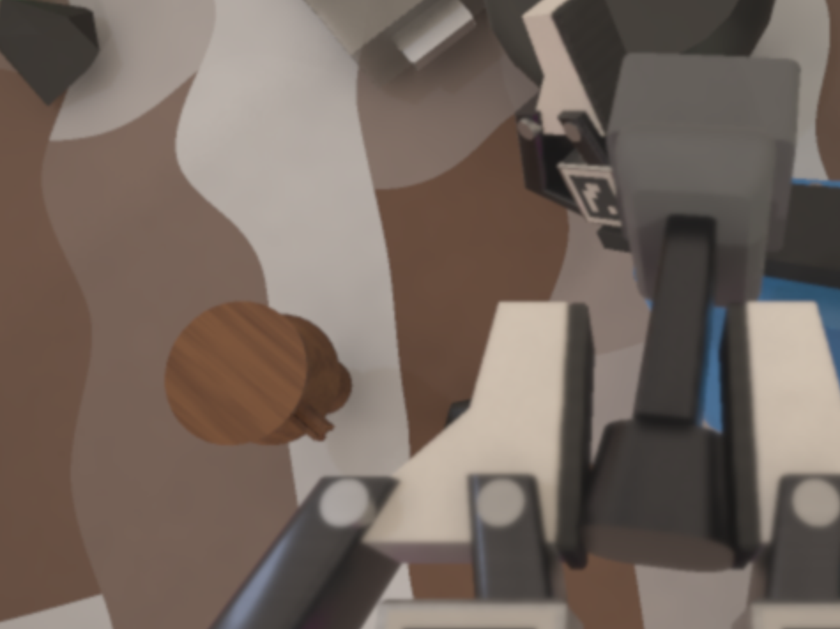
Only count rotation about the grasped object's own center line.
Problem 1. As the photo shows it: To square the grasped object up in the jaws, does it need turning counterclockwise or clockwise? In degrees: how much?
4 deg clockwise

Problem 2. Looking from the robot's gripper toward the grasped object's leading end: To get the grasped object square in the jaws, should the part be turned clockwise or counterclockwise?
Clockwise

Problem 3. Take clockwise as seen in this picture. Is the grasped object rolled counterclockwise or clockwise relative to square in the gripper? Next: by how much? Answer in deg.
4 deg counterclockwise
